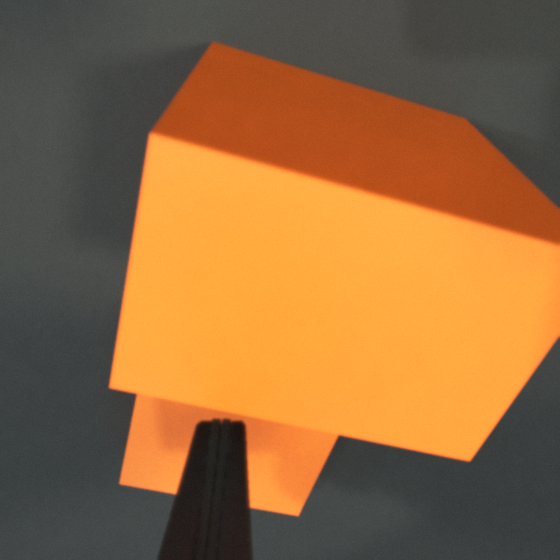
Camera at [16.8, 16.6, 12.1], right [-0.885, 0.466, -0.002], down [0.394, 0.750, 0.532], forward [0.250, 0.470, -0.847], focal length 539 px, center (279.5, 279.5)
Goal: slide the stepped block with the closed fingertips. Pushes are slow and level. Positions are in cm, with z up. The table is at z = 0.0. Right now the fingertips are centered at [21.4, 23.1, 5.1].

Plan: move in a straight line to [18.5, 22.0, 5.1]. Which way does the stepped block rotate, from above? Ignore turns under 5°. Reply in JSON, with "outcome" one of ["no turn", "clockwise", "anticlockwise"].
{"outcome": "no turn"}
